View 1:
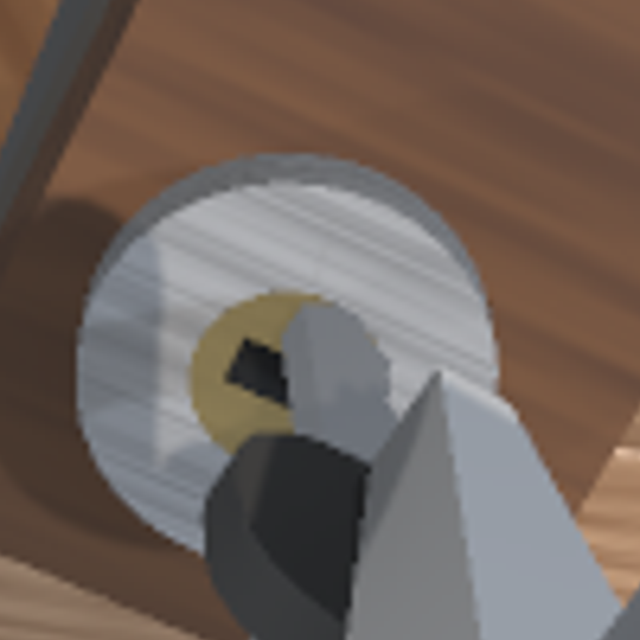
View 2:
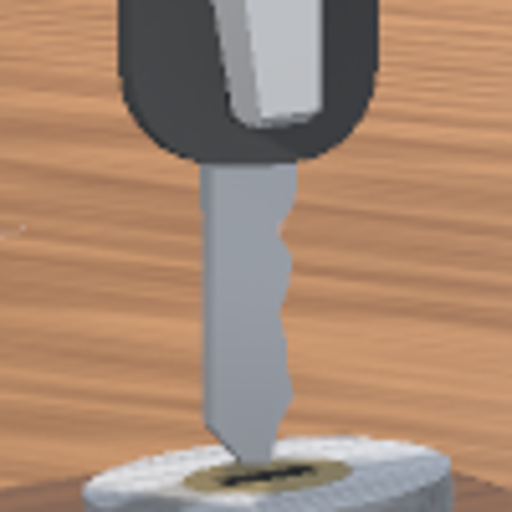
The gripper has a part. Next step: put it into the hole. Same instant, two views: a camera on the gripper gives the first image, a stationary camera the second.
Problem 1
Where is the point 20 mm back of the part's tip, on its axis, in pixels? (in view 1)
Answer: [362, 469]
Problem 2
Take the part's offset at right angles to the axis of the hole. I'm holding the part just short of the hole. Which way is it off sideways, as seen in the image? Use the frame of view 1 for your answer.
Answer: Right.
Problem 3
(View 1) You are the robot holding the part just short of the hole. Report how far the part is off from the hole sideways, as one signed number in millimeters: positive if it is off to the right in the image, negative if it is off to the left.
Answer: +3.3 mm
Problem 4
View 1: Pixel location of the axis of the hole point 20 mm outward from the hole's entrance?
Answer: [286, 521]
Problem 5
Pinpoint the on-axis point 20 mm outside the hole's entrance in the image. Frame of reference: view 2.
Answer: [247, 217]
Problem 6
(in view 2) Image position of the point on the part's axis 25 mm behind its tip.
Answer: [249, 141]
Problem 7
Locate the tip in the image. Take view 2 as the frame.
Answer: [252, 460]
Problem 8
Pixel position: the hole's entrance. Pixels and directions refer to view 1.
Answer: [287, 382]
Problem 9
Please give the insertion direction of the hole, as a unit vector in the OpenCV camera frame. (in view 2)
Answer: [0.08, 1.00, 0.01]
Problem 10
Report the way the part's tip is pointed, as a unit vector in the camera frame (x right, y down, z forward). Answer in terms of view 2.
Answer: [0.01, 1.00, -0.01]
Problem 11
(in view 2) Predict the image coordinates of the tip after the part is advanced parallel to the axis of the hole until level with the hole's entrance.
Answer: [252, 463]
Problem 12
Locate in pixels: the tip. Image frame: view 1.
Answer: [335, 326]
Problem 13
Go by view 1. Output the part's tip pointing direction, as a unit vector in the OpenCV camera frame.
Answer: [-0.10, -0.37, 0.92]
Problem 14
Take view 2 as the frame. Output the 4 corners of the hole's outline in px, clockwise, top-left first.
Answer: [210, 480], [304, 464], [323, 471], [228, 487]
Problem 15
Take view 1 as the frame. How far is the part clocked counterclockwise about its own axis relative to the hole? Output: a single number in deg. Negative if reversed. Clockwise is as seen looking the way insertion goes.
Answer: -5.0
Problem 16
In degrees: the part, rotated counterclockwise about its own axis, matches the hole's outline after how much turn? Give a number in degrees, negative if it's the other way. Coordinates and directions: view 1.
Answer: +5.0
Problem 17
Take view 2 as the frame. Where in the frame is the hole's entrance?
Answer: [266, 476]
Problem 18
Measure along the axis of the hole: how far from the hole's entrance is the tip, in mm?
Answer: 0.2 mm
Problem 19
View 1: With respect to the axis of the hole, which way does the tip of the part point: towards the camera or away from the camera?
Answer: towards
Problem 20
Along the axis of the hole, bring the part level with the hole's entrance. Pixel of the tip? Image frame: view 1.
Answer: [335, 324]
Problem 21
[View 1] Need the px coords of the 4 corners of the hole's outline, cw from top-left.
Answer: [245, 336], [351, 384], [328, 426], [222, 379]
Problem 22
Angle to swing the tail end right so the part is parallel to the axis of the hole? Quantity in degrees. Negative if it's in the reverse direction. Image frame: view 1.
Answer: -3.5
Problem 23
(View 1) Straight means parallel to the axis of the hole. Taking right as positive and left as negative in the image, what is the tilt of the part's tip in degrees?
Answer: -3.5°
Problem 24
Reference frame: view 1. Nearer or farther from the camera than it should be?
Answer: nearer
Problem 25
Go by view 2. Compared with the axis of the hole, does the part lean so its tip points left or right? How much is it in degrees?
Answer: left, 3.8°
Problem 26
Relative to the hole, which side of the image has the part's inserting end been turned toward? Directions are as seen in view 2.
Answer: Left
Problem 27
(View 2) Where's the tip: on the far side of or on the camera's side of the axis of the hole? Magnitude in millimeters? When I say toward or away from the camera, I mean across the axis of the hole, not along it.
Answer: far side, 5.2 mm
